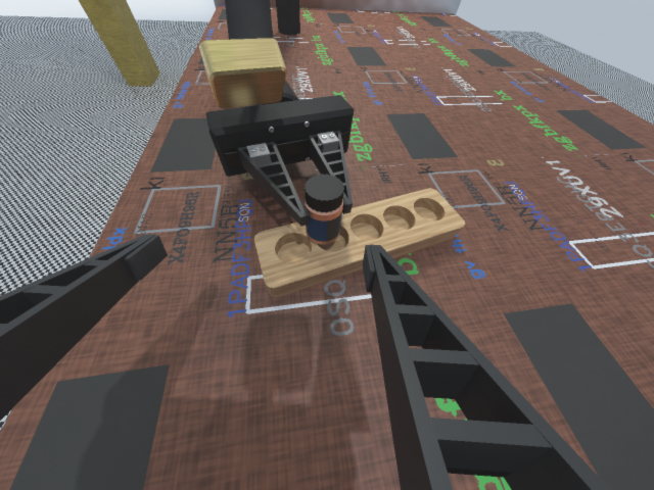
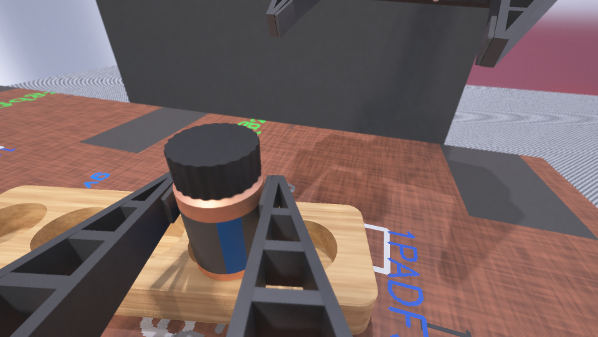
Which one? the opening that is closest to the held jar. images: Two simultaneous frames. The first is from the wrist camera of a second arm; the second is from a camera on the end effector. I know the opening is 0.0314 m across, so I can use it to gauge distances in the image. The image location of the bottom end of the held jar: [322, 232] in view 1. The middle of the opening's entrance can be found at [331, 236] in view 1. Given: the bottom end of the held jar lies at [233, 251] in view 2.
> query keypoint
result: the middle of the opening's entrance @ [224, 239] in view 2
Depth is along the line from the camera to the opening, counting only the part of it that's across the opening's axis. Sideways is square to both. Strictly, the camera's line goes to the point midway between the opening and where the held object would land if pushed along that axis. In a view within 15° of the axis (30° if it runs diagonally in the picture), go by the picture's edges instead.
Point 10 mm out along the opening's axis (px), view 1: [332, 230]
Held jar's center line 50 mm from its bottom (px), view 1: [324, 190]
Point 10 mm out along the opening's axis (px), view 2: [221, 223]
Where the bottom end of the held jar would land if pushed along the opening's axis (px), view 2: [233, 252]
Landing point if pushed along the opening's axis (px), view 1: [322, 232]

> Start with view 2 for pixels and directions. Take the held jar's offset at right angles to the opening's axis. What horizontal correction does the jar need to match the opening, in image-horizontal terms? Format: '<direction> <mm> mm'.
left 2.8 mm

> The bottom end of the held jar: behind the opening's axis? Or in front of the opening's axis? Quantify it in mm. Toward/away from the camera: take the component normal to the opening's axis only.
In front, 8.9 mm

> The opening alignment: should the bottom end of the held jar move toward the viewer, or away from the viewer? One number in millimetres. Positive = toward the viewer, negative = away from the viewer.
-8.9

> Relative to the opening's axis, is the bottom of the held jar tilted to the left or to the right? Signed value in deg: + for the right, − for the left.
0.5

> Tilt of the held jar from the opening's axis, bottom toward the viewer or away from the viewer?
Away

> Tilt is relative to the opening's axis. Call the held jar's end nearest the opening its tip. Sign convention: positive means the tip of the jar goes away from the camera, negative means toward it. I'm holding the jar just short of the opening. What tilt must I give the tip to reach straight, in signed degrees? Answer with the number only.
-2.2

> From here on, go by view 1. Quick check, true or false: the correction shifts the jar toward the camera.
True

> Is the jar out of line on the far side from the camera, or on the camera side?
On the far side from the camera, 3.4 mm.

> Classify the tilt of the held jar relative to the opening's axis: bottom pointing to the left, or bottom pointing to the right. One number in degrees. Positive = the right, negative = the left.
1.4
